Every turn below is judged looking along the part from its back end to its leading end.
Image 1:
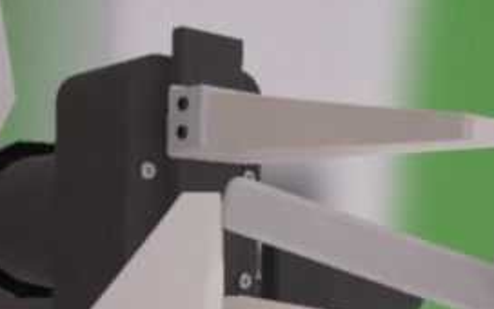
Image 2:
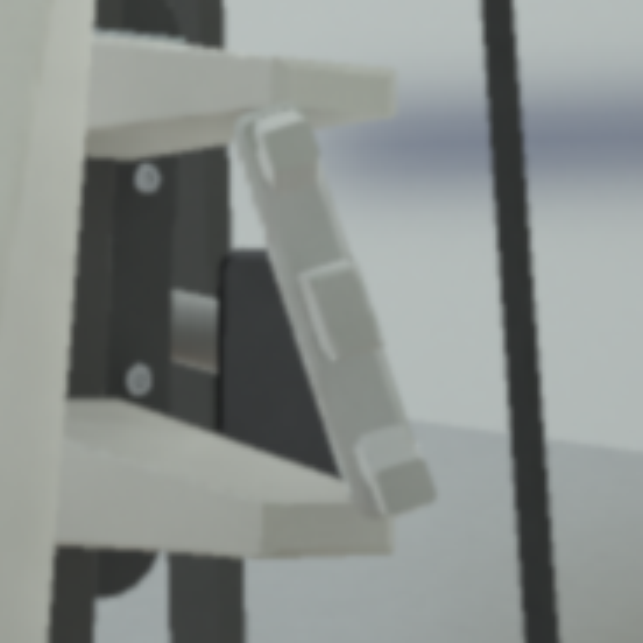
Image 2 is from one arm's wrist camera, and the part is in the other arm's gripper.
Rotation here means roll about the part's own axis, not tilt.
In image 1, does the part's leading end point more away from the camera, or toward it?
away

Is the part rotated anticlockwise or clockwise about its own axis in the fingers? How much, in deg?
20 degrees clockwise
